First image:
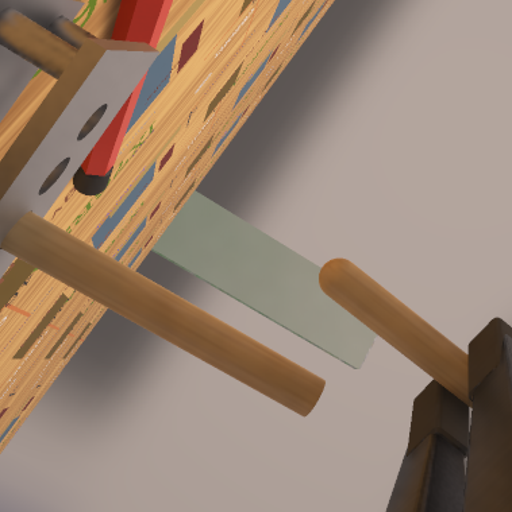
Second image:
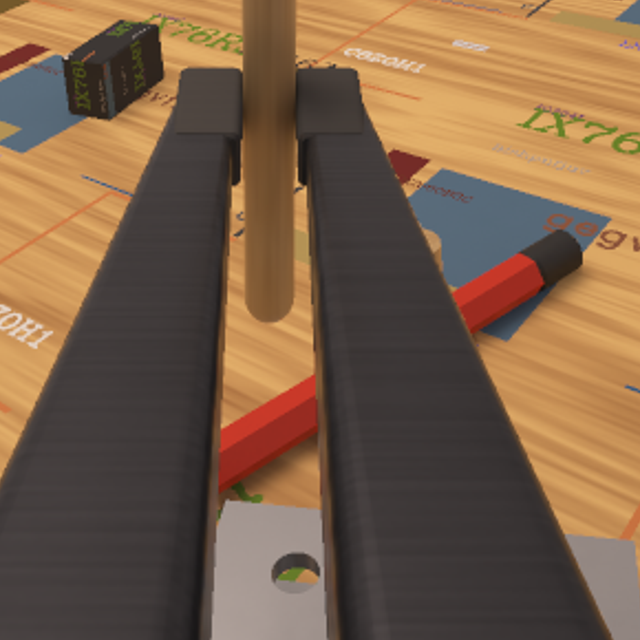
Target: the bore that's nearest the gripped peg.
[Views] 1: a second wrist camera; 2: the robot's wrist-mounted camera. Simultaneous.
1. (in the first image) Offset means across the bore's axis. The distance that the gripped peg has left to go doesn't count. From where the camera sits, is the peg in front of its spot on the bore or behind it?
in front

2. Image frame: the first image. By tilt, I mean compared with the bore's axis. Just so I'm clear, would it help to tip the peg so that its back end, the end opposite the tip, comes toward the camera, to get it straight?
No

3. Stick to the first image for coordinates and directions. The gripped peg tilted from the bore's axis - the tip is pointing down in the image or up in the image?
up

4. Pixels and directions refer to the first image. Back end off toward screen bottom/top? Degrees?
Toward screen bottom, 6°

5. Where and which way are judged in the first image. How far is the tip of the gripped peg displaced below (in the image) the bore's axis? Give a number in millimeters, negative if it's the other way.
+0.2
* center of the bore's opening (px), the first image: (92, 122)
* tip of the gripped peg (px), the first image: (323, 266)
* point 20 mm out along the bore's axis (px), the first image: (204, 191)
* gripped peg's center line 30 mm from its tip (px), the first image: (456, 371)
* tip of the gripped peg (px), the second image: (269, 316)
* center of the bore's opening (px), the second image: (295, 572)
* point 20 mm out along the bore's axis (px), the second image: (284, 456)
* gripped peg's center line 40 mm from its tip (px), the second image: (269, 54)
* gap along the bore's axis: 43.0 mm
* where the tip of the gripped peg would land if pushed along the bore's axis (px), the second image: (295, 576)
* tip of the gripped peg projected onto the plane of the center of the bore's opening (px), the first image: (90, 122)

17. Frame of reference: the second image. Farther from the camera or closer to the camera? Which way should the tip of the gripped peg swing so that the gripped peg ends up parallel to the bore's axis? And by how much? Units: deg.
closer, 5°
